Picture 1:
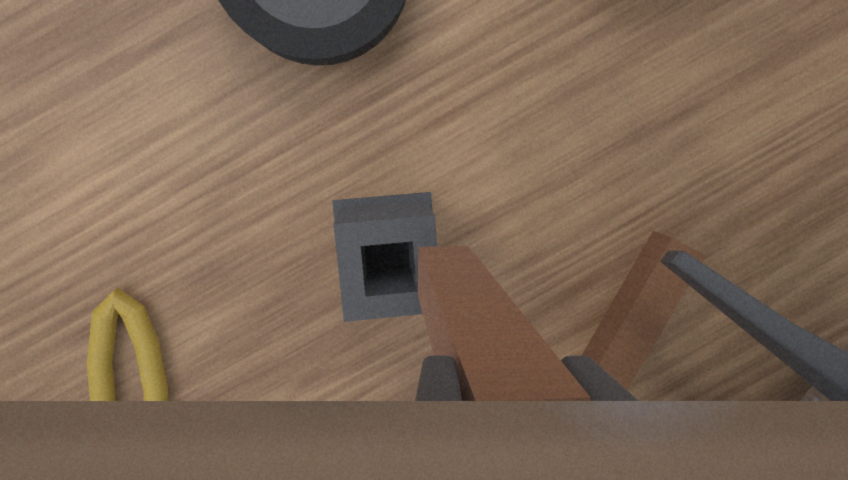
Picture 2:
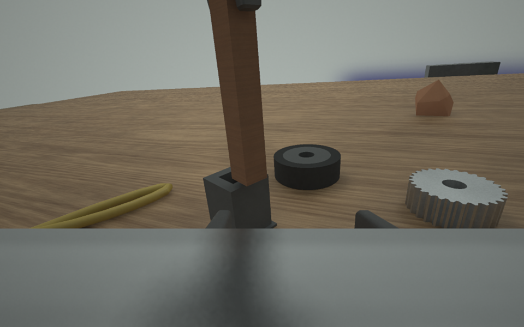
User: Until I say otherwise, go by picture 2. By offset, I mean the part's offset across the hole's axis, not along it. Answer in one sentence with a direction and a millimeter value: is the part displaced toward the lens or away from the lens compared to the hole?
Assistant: It is displaced 10.2 mm toward the lens.
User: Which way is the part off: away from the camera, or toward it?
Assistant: toward
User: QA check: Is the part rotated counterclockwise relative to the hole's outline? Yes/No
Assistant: No
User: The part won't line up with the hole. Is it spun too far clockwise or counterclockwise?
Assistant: It's spun 4° too far clockwise.
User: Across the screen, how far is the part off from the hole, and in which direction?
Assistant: 6.5 mm to the right
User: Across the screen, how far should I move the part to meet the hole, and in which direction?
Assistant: 6.5 mm to the left
